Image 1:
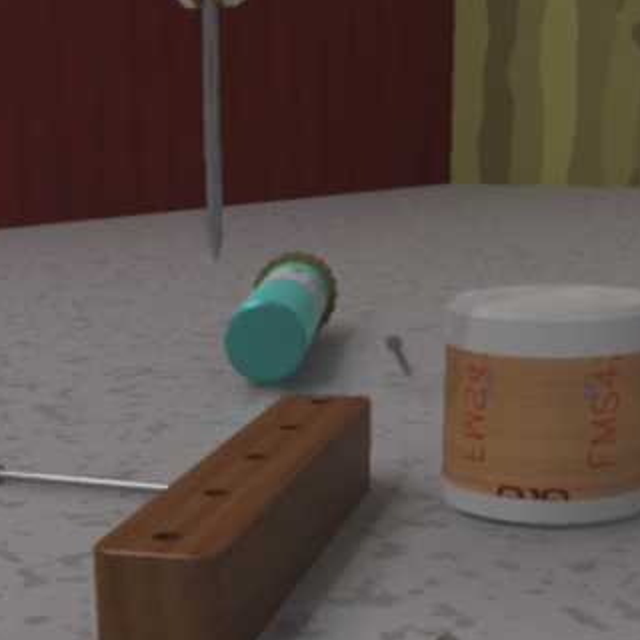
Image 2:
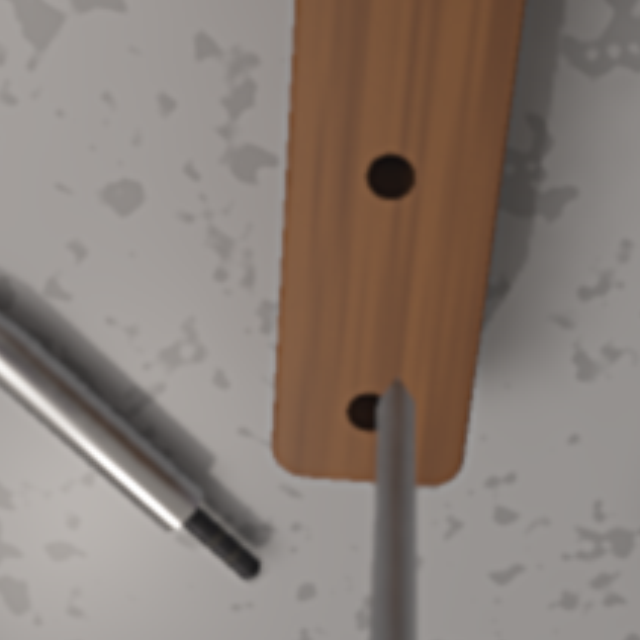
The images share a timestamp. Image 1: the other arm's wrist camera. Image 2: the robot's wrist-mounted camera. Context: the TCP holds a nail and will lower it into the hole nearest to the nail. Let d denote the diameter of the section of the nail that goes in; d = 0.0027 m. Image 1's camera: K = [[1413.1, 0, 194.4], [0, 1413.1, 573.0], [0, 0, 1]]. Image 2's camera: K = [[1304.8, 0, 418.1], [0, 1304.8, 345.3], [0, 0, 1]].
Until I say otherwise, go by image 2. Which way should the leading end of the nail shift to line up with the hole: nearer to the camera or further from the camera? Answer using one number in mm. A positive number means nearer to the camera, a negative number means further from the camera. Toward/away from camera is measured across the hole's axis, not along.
-0.1

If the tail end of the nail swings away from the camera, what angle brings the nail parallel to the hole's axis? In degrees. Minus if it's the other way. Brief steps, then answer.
If it were straight, the nail would be seen about 29° from end-on
It's seen about 30° from end-on
Its tail end leans 30 - 29 = 1° further from the camera, so its tip points nearer to the camera
Final answer: -1

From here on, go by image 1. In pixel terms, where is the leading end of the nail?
(215, 261)

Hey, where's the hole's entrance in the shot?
(216, 492)

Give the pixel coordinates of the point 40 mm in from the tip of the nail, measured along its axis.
(209, 18)

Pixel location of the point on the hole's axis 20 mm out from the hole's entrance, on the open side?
(213, 386)

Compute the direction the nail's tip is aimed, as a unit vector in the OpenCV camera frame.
[0.03, 0.95, 0.32]

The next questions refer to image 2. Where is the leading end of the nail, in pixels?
(397, 379)

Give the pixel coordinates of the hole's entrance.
(390, 177)

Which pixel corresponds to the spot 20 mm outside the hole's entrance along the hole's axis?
(387, 256)

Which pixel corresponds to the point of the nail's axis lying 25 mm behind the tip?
(394, 595)

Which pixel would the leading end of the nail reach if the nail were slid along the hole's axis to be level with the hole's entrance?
(401, 176)

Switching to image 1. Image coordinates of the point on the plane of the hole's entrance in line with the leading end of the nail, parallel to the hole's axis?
(221, 492)

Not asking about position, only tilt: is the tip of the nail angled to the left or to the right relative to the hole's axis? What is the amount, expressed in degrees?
0°

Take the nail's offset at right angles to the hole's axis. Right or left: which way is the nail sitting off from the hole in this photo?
right

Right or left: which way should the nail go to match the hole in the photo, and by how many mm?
Left, 1.0 mm
